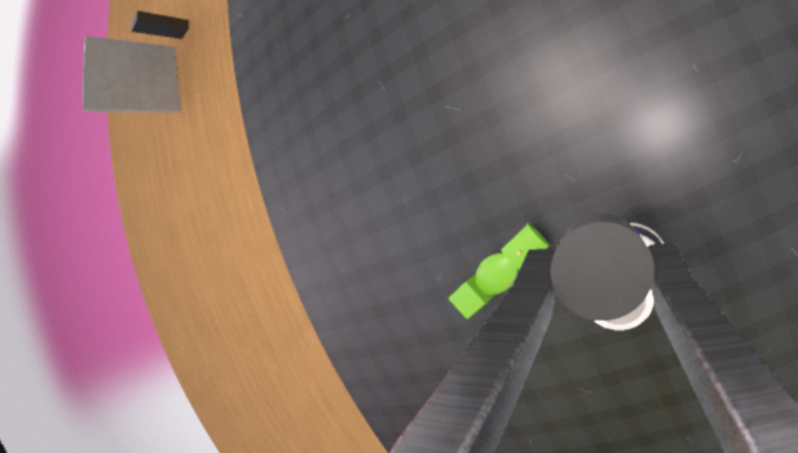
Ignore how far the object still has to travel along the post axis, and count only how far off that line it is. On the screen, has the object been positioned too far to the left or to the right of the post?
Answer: It has been positioned too far to the left.

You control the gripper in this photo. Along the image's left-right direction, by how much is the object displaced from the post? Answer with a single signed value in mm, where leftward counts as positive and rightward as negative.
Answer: +11 mm

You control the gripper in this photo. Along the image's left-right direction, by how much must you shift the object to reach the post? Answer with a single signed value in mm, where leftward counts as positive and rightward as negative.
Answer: -11 mm

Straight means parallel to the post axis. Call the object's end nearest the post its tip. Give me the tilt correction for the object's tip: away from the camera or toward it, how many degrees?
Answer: Toward the camera, 9°

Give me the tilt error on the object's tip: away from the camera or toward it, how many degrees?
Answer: Away from the camera, 9°

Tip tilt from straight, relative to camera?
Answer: 9° away from the camera.

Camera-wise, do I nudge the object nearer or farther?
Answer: farther

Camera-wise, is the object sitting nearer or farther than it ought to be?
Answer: nearer

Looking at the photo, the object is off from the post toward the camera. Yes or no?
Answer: Yes

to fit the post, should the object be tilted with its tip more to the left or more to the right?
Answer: right
